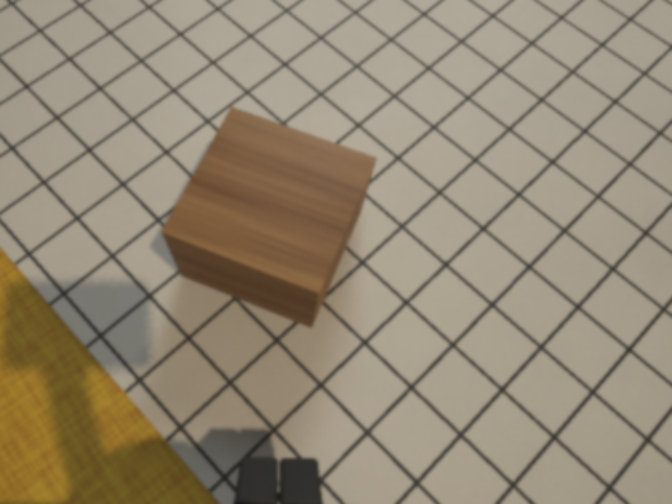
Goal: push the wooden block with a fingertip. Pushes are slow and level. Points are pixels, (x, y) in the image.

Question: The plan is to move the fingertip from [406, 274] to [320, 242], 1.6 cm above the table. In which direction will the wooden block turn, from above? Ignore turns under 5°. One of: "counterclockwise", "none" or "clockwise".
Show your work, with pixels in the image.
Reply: In the image, it goes mostly left.
The center of mass is at [272, 220].
The push's line passes through the center of mass.
Pushing left, through the center of mass, slides it with almost no turn.
Answer: none
